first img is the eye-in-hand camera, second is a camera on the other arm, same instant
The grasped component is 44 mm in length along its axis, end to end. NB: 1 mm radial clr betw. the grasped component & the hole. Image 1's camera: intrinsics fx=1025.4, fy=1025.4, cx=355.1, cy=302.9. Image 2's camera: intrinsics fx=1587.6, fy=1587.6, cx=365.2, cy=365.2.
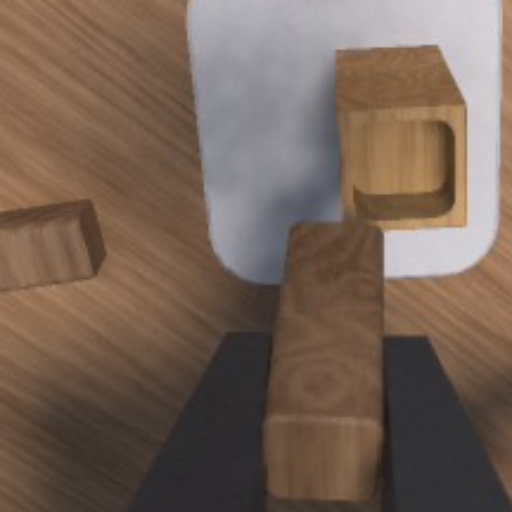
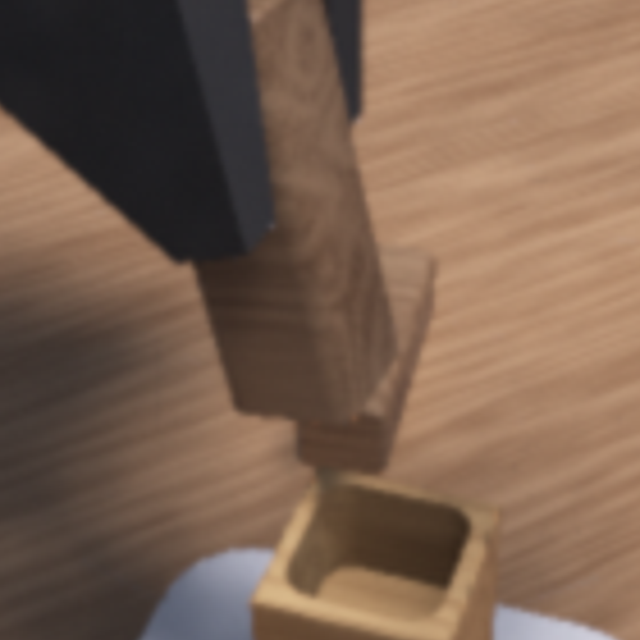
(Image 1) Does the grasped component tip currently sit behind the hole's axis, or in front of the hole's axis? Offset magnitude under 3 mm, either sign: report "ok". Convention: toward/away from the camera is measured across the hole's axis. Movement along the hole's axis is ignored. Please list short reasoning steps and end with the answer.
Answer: Image 1: leading end at x=335, y=259, hole at x=403, y=171
Image 2: leading end at x=318, y=382, hole at x=379, y=549
Let g be the gap along the axis, d the offset away from image 1's camera, and s the offset to the right in image 1
s ≈ -12.3 mm
In image 1 it looks 11.0 mm out along the axis: 0.31 g + 0.94 d + 0.11 s = 11.0
In image 2 it looks 17.5 mm out along the axis: 0.68 g + 0.18 d - 0.71 s = 17.5
Solving: g = 10.3 mm, d = 9.7 mm
Final answer: Behind
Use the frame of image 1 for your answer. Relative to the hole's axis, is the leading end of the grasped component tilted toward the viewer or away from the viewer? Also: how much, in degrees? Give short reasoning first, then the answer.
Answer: If it were straight, the grasped component would be seen about 23° from end-on
It's seen about 35° from end-on
Its tail end leans 35 - 23 = 12° away from the viewer, so its leading end points toward the viewer
Final answer: 12° toward
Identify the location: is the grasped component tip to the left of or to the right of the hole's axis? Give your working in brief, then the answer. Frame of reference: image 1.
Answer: Leading end at x=335, y=259, hole at x=403, y=171
Gap along the axis ≈ 10.3 mm
Pushed straight in, it lands at x=335, y=235
Its miss has a component of 74.8 px to the left
Scale that way ≈ 6.1 px/mm
Offset = 74.8 / 6.1 = 12.3 mm
Final answer: Left
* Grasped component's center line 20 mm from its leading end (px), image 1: x=330, y=340
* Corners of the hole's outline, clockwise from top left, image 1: x=350, y=123, x=455, y=118, x=455, y=217, x=354, y=222
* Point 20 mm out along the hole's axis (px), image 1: x=413, y=213
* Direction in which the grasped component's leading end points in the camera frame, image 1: [0.03, -0.61, 0.79]
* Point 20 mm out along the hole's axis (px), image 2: x=379, y=403
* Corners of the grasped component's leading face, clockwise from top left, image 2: x=289, y=343, x=400, y=350, x=350, y=425, x=234, y=414
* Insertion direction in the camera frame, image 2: [0.01, 0.76, 0.65]
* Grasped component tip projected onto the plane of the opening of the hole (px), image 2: x=321, y=453
